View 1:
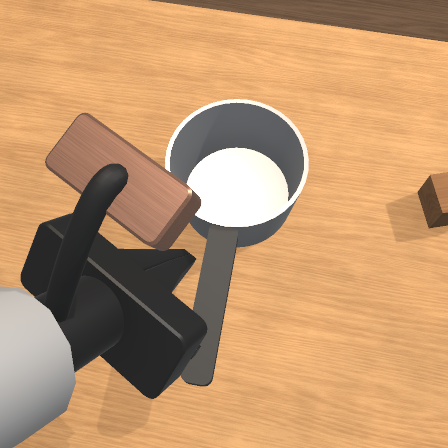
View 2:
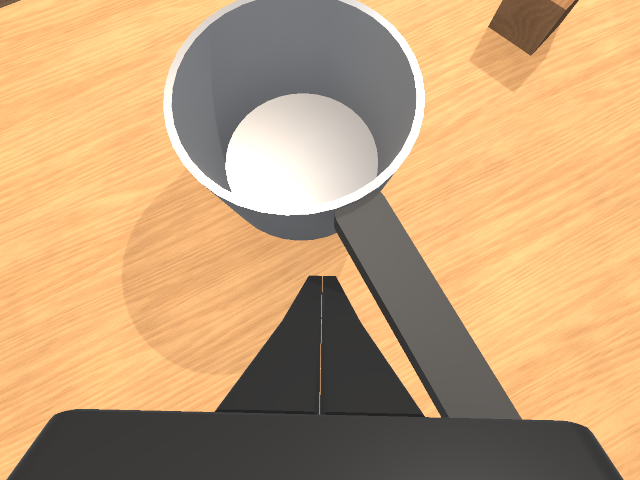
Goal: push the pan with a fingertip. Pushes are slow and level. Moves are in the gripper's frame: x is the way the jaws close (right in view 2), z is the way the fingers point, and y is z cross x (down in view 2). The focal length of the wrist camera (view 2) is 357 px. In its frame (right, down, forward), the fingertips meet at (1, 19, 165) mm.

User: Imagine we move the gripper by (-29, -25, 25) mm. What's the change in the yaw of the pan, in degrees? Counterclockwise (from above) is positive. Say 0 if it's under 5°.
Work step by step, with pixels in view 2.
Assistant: The push goes from (322, 280) to (263, 207).
In view 2, it goes mostly up.
The center of mass is at (306, 150). Projected to the push's height, it's at (306, 145).
The push's line passes left of the center of mass.
Pushing up, left of the center of mass, turns it clockwise.
Answer: -12

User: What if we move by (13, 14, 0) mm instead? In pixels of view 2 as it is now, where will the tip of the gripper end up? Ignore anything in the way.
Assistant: (348, 304)

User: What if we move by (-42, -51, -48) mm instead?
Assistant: (170, 229)

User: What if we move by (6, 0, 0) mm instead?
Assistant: (335, 280)

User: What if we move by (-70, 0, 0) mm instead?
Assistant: (170, 277)

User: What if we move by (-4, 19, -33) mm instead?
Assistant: (311, 366)
